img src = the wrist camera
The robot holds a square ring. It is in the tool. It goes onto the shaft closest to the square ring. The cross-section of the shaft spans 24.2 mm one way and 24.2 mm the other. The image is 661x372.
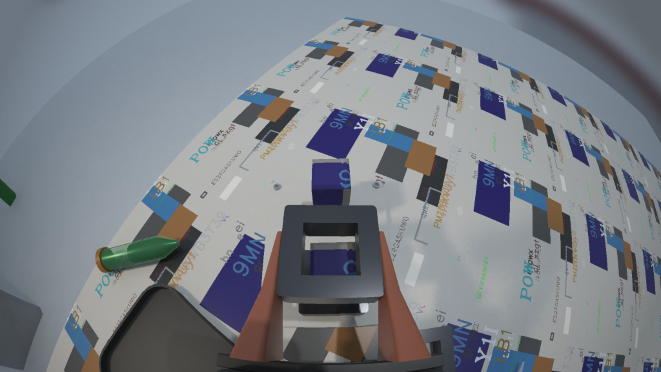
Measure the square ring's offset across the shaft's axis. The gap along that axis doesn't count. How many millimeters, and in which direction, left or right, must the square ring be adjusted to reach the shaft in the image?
1.7 mm, right
